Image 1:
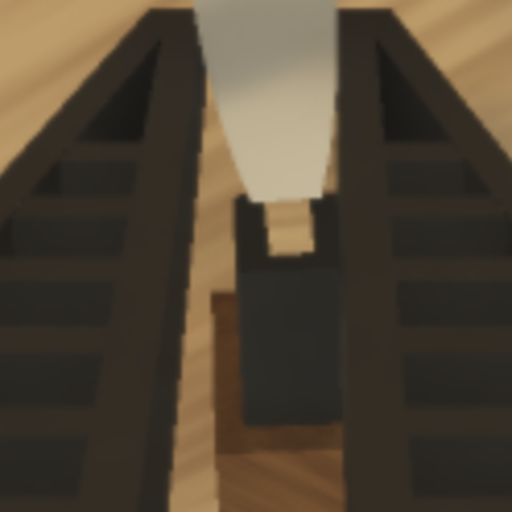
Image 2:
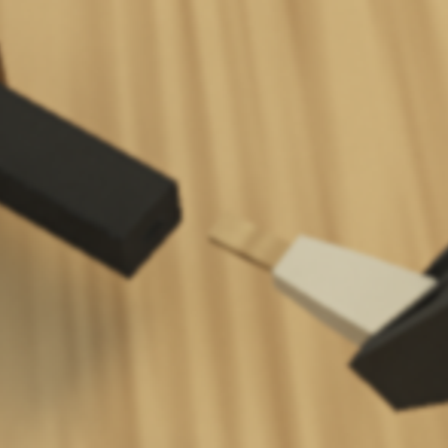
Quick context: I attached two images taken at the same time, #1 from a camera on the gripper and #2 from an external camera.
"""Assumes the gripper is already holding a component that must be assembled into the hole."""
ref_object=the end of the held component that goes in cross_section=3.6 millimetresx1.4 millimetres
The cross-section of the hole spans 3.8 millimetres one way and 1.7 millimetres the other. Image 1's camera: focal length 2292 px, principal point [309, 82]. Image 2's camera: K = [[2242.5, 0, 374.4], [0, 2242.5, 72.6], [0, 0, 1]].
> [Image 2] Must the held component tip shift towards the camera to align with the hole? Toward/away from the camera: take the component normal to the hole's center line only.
no
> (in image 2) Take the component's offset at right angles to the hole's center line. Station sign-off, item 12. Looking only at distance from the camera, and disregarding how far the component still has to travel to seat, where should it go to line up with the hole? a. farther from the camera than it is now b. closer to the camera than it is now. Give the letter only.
a
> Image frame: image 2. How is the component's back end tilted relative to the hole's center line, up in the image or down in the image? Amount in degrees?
up, 2.5 deg
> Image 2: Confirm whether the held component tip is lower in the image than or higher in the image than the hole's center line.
higher
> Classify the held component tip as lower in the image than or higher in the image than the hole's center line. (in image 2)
higher
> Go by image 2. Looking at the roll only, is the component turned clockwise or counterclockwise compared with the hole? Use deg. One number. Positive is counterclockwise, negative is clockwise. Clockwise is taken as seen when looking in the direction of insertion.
1.1
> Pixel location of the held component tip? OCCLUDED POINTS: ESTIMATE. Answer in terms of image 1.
[291, 246]
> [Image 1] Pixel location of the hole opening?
[292, 230]
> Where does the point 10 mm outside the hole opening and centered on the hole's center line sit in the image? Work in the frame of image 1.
[291, 165]
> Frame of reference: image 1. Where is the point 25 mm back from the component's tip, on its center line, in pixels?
[272, 63]
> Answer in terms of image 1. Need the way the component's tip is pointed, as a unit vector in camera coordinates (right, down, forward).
[0.05, 0.60, 0.80]
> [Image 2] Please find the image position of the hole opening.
[153, 230]
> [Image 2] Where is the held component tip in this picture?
[216, 225]
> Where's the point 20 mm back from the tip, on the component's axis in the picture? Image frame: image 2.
[374, 305]
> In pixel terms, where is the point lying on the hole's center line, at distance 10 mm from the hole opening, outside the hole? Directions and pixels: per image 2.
[224, 271]
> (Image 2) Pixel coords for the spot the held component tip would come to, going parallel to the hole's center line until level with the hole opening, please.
[148, 187]
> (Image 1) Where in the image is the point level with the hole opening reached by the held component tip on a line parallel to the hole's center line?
[292, 306]
